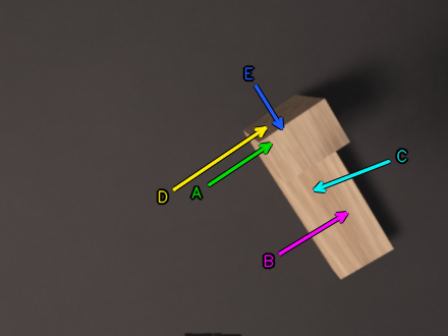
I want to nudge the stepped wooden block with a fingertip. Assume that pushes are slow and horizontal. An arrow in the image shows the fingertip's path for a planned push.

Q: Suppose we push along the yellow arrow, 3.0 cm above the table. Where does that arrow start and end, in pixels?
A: From (174, 189) to (265, 128)

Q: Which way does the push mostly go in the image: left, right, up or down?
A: right

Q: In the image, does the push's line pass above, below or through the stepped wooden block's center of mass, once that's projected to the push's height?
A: Above it

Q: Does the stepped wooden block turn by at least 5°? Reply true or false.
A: true
